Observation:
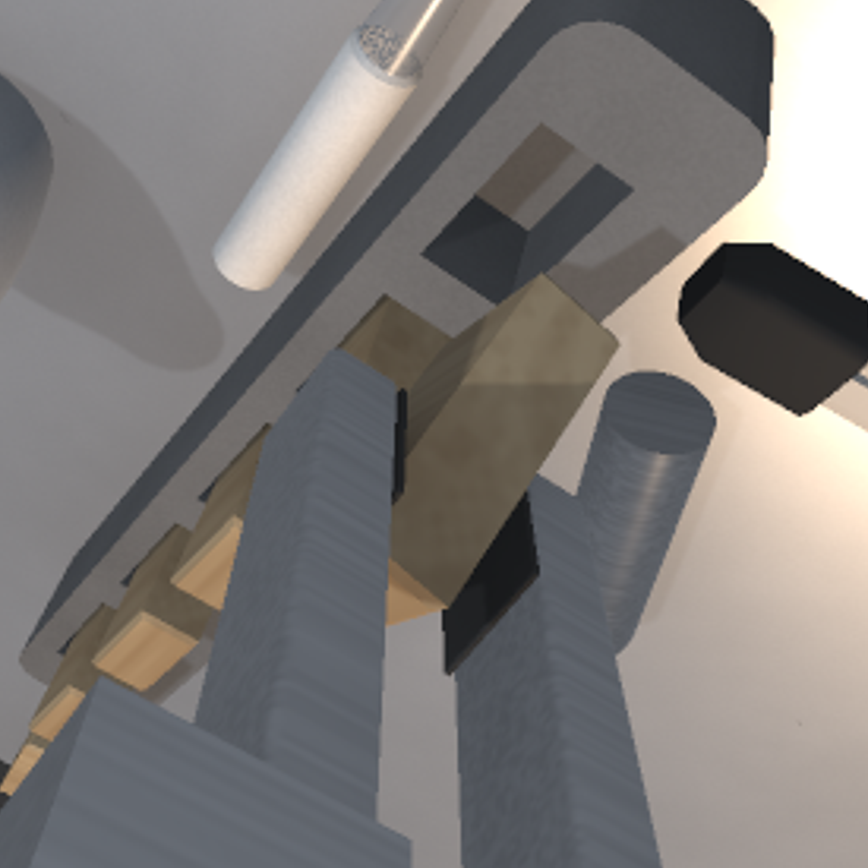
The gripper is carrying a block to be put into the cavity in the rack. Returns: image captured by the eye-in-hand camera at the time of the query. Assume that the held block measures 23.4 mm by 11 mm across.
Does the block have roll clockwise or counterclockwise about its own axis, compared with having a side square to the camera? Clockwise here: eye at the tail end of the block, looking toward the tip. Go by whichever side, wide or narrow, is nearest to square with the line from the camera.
clockwise
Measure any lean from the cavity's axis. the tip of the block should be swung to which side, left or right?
left
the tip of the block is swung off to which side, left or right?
right
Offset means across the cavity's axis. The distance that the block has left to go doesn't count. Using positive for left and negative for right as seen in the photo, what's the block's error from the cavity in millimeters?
-4.4 mm
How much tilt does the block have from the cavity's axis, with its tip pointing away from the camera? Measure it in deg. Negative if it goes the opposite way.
-13
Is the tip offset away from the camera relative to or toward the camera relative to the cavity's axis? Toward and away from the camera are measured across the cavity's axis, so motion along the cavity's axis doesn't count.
toward
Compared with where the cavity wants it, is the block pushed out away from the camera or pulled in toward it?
Pulled in
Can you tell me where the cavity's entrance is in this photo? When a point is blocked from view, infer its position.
[522, 223]
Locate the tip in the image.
[530, 339]
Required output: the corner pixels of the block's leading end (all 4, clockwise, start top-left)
[456, 342], [548, 276], [613, 335], [514, 393]
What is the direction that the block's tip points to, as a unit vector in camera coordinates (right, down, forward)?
[0.53, -0.69, 0.49]
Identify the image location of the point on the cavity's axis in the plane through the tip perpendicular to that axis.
[487, 341]
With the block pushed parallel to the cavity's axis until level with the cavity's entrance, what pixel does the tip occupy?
[560, 219]
